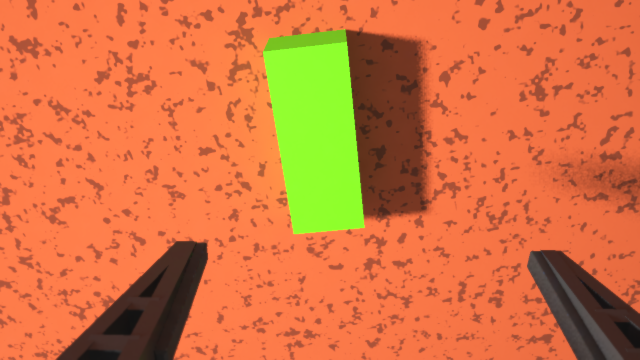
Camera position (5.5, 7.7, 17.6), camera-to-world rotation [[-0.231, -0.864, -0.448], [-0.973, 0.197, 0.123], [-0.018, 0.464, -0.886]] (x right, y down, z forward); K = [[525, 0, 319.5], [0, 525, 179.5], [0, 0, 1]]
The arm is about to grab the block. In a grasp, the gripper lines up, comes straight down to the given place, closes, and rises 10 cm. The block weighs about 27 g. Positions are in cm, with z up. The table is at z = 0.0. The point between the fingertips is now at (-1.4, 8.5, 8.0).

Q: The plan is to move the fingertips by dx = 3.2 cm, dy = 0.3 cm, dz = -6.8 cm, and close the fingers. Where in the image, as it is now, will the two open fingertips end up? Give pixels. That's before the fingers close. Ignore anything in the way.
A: (210, 42) and (438, 47)

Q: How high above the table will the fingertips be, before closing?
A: 1.2 cm

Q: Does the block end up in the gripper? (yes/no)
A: yes

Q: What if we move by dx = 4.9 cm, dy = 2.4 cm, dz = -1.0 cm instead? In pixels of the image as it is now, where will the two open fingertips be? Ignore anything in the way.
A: (27, 50) and (376, 58)

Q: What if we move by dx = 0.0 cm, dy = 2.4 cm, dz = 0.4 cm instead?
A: (100, 279) and (421, 287)

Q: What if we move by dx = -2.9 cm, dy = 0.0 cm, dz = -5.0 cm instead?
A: (267, 231) and (481, 237)

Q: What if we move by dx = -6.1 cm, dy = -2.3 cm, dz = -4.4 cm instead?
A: (357, 305) and (564, 311)
